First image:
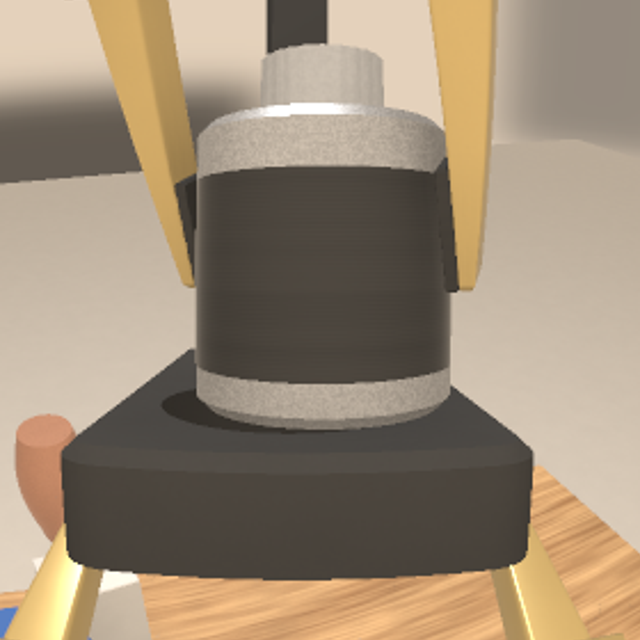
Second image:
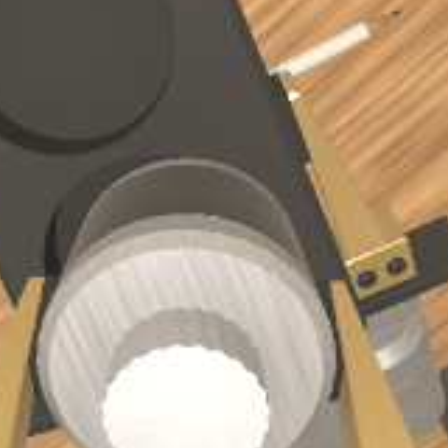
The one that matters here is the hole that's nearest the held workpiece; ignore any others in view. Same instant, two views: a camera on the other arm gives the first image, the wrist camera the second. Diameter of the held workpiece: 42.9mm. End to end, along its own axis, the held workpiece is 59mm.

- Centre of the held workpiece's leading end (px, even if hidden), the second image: [187, 262]
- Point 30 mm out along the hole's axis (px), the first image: [289, 231]
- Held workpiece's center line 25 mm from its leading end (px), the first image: [323, 257]
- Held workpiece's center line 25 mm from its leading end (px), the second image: [186, 314]
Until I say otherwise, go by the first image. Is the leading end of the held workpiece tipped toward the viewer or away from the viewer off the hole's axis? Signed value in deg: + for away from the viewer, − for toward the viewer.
0
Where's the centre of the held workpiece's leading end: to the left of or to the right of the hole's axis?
Right
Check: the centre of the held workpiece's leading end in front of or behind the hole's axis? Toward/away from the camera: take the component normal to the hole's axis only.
In front
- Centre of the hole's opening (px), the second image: [155, 263]
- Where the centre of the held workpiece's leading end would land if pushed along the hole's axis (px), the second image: [187, 262]
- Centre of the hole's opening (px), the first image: [289, 403]
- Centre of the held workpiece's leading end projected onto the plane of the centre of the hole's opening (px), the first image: [323, 405]
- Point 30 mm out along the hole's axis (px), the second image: [148, 326]
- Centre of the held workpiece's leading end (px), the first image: [323, 402]
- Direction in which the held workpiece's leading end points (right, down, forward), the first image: [0.00, 0.99, -0.12]
